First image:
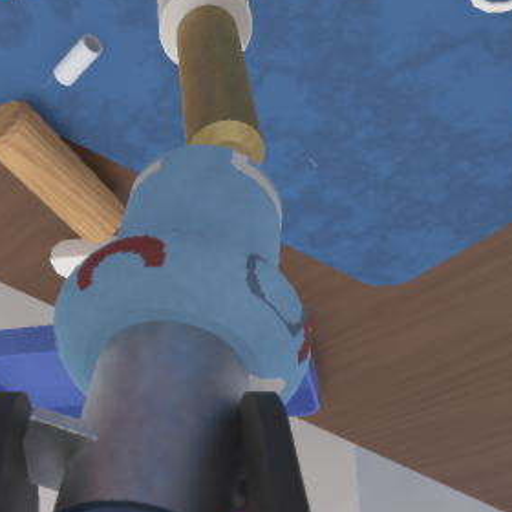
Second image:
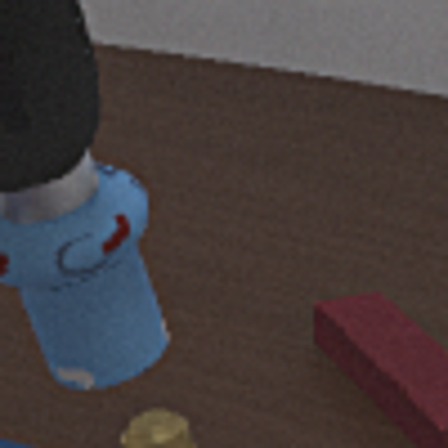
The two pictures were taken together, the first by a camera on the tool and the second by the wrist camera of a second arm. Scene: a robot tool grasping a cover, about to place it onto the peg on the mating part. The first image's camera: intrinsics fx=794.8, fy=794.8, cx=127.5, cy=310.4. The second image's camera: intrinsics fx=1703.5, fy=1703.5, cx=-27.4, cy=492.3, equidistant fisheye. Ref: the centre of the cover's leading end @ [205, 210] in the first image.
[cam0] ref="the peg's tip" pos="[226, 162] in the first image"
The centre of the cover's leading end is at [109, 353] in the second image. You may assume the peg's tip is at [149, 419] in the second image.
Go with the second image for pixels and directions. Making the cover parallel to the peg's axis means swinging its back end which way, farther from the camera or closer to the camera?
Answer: farther
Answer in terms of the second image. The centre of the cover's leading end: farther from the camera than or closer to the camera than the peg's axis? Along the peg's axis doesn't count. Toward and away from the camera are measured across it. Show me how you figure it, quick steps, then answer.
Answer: The second image: leading end at [109, 353], peg at [149, 419]
The first image: leading end at [205, 210], peg at [226, 162]
Let g be the gap along the axis, d the offset away from the second image's camera, and s the offset to the right in the second image
s ≈ -2.6 mm
In the second image it looks 11.6 mm out along the axis: 0.92 g + 0.38 d = 11.6
In the first image it looks -3.6 mm across the axis (right is positive): 0.99 d - 0.12 s = -3.6
Solving: g = 14.2 mm, d = -4.0 mm
So: closer
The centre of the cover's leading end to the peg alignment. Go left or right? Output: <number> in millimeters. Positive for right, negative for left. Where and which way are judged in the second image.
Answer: 2.6
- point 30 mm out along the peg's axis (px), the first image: [250, 310]
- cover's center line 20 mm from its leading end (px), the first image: [183, 319]
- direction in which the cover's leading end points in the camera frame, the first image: [0.18, -0.67, 0.72]
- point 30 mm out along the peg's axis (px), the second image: [90, 247]
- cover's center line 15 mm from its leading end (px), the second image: [79, 271]
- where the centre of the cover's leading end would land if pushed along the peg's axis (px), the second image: [137, 434]
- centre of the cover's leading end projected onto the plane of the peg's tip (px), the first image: [198, 148]
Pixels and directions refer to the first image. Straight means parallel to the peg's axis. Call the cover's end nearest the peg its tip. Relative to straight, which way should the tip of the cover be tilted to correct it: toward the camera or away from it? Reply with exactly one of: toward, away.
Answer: toward
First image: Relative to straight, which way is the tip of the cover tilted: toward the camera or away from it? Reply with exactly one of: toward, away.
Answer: away
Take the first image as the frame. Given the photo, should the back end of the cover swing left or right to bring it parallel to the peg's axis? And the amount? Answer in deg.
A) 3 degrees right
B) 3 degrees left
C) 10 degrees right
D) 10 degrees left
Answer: C
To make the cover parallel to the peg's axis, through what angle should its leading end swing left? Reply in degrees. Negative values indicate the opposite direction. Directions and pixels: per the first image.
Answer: 10
